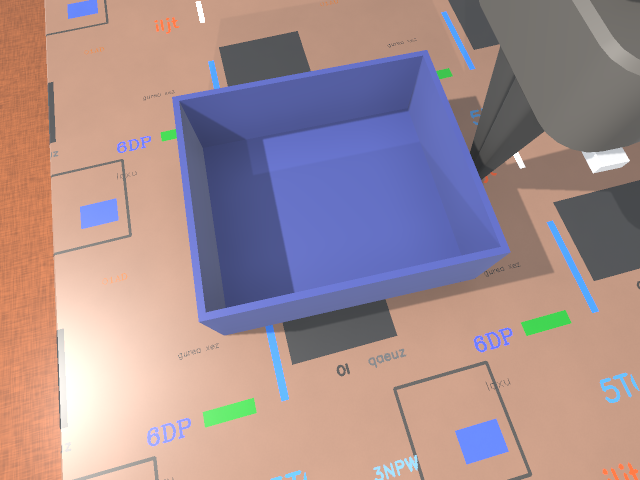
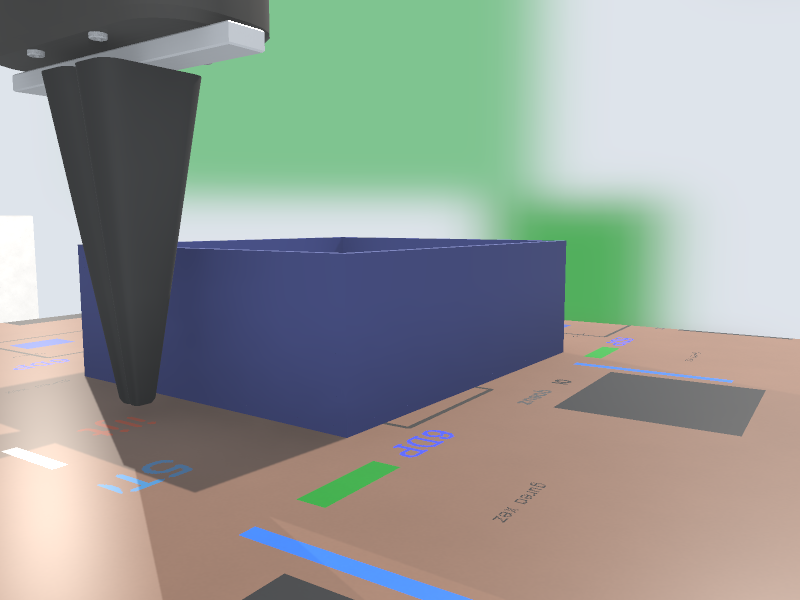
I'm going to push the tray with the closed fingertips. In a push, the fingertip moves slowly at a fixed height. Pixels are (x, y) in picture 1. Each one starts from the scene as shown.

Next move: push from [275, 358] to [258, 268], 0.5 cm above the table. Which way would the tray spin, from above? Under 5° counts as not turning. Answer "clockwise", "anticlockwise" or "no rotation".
clockwise

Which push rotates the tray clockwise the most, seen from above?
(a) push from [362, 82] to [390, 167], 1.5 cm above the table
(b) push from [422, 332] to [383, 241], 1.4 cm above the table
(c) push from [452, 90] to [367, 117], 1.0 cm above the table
(a)

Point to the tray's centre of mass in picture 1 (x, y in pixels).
[327, 196]

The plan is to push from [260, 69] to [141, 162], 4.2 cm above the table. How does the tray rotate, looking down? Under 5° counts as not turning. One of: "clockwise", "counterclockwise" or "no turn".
counterclockwise

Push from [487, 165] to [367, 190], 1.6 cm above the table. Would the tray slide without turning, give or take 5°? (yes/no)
yes

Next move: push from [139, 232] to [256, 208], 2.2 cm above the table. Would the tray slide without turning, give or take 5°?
Yes.
